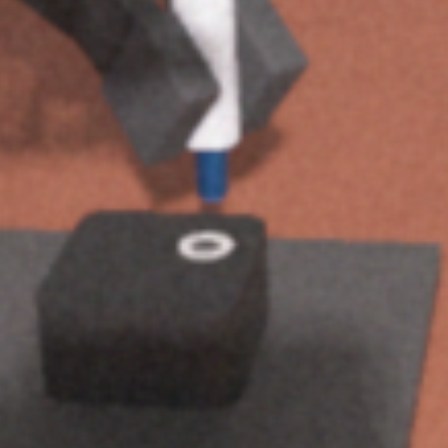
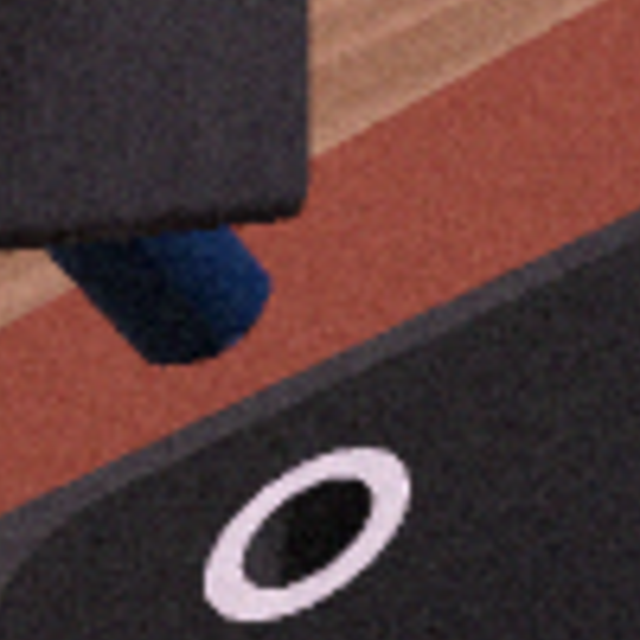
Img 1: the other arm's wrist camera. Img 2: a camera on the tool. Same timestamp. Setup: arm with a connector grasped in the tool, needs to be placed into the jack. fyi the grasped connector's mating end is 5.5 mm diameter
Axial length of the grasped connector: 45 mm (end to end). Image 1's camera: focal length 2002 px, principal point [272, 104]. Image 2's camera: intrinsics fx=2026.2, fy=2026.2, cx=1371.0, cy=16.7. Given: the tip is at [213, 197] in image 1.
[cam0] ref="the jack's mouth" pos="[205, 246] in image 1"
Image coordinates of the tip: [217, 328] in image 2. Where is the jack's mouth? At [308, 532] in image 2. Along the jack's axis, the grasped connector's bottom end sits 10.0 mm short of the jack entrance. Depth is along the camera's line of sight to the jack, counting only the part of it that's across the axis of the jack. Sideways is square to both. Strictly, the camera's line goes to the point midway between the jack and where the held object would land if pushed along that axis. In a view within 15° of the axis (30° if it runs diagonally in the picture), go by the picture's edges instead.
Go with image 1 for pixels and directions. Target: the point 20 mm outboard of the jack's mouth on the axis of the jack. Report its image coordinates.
[199, 138]
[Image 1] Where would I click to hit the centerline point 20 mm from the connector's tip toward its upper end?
[207, 87]
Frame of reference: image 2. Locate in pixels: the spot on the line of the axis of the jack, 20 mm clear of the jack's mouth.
[14, 208]
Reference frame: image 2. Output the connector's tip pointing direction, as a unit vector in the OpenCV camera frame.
[0.23, 0.76, 0.61]
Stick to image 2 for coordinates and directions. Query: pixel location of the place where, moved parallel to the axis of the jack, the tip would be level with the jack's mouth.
[347, 478]
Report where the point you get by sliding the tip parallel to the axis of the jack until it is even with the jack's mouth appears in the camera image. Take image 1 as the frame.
[216, 251]
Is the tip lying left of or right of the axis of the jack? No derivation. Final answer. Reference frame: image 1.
right
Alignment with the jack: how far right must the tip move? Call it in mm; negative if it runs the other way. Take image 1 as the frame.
-2
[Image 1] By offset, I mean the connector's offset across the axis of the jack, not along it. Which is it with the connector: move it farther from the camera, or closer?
Move it farther from the camera, 2 mm.
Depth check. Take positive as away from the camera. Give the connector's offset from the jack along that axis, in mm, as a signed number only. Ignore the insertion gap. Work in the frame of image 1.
-2
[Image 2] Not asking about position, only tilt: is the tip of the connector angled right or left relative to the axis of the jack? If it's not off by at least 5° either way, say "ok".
ok
